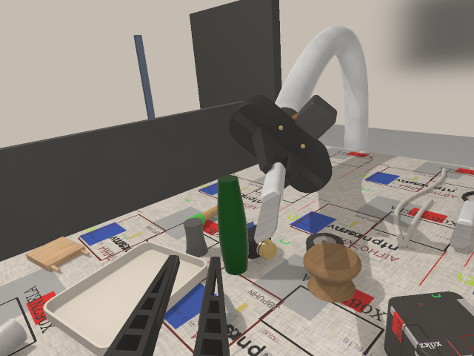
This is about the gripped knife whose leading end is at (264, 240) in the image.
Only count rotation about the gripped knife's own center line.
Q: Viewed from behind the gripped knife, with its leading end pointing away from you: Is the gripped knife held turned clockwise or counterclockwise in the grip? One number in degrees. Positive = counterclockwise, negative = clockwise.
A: 18
